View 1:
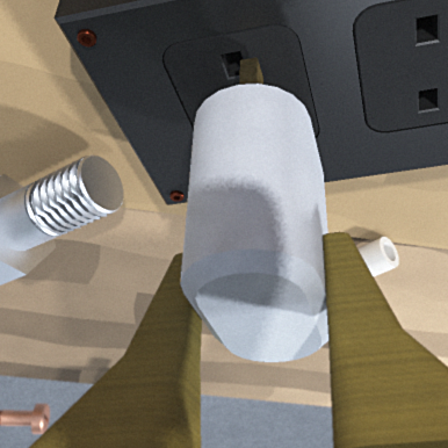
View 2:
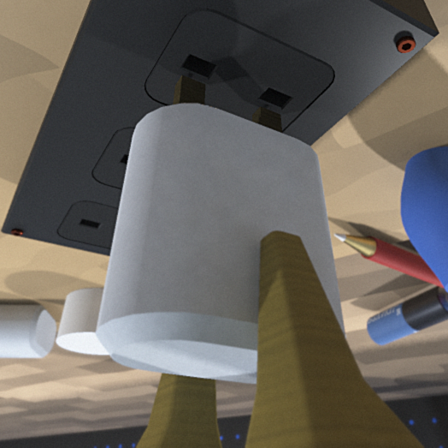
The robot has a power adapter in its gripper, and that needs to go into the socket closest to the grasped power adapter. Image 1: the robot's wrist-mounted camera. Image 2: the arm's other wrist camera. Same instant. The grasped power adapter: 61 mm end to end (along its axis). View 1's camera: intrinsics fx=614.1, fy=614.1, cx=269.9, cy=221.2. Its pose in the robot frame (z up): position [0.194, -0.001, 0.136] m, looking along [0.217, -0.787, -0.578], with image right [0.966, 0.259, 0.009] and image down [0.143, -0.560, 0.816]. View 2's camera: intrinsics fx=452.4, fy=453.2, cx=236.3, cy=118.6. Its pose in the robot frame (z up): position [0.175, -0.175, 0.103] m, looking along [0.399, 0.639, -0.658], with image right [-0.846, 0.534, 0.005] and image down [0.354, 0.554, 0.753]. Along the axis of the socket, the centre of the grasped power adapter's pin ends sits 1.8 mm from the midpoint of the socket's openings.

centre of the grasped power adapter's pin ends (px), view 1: (262, 101)
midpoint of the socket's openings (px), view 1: (246, 98)
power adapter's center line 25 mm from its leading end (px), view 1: (262, 179)
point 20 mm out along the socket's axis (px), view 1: (244, 159)
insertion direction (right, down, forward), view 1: [-0.01, -0.82, 0.58]
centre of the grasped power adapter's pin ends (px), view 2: (229, 98)
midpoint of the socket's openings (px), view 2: (238, 83)
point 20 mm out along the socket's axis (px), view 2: (239, 147)
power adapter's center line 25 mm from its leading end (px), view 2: (229, 182)
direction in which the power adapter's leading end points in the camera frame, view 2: [-0.01, -0.75, 0.66]
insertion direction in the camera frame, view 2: [-0.01, -0.75, 0.66]
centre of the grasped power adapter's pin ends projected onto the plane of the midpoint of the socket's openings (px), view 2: (229, 93)
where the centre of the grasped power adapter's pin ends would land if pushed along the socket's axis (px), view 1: (262, 96)

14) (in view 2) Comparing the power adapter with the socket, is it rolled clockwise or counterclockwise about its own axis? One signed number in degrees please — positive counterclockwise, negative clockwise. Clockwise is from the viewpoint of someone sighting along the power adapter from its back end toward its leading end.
0

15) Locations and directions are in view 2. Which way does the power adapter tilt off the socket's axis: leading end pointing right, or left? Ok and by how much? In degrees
0°

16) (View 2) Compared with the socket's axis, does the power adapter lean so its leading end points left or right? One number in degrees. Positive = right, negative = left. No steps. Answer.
0

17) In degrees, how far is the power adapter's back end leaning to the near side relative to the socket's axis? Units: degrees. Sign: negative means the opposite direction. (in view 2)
0

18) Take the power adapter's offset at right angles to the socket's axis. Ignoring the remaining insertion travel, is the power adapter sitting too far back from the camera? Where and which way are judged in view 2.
Yes.

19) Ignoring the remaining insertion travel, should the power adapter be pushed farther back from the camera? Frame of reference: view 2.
No.

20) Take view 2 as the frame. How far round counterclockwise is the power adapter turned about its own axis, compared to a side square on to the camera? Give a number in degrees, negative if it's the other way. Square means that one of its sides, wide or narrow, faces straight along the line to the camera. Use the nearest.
-29

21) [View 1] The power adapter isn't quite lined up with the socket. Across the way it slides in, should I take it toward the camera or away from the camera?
away
